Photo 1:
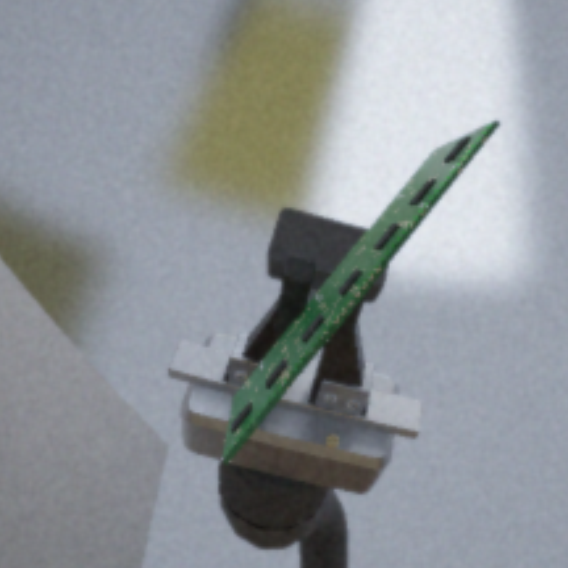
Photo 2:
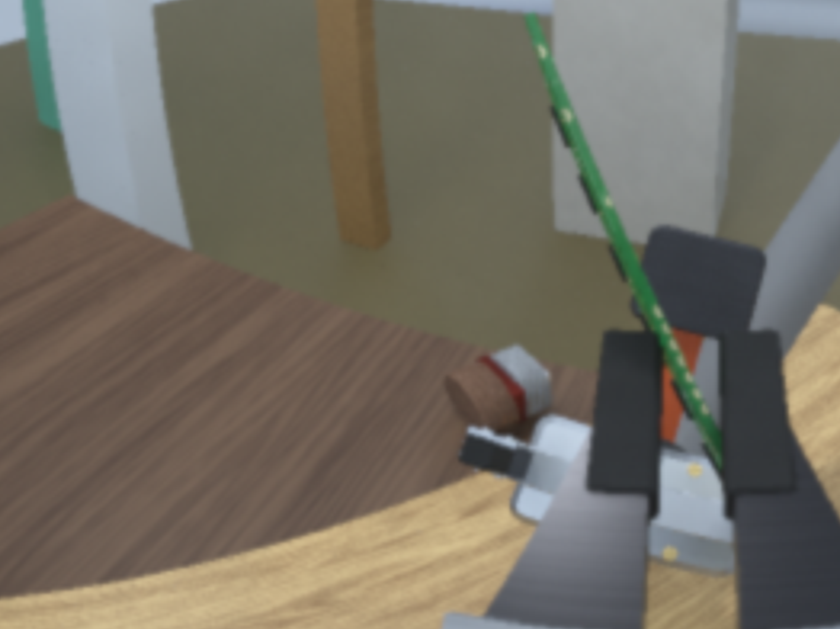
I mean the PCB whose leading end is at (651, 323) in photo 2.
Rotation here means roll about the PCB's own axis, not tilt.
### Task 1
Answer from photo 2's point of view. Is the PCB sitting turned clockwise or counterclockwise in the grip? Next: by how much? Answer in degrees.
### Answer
24 degrees counterclockwise
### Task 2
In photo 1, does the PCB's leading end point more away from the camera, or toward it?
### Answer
Toward
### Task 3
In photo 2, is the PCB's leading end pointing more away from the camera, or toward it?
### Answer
Away
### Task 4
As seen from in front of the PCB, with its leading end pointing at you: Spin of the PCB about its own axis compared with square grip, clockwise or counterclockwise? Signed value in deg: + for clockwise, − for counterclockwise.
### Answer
24
